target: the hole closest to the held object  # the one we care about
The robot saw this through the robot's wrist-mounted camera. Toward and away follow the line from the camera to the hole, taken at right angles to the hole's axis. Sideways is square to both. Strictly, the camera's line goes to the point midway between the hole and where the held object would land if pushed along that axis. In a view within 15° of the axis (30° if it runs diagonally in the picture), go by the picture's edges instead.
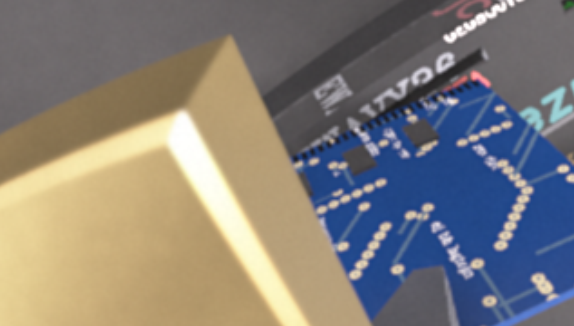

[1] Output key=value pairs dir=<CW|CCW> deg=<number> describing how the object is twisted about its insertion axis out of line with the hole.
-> dir=CW deg=13

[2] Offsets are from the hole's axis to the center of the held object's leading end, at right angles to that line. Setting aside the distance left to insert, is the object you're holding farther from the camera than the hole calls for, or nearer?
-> Nearer

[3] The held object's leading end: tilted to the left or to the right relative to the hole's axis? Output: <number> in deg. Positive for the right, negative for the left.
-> 0

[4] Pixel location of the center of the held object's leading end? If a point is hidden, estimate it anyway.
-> (339, 137)

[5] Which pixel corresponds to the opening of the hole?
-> (354, 138)

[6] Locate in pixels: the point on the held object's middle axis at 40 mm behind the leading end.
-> (393, 233)

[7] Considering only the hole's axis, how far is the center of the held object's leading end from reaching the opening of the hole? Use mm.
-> 2 mm

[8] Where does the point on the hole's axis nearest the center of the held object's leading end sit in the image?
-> (356, 142)

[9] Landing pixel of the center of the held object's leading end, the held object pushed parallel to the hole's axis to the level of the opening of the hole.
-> (337, 134)
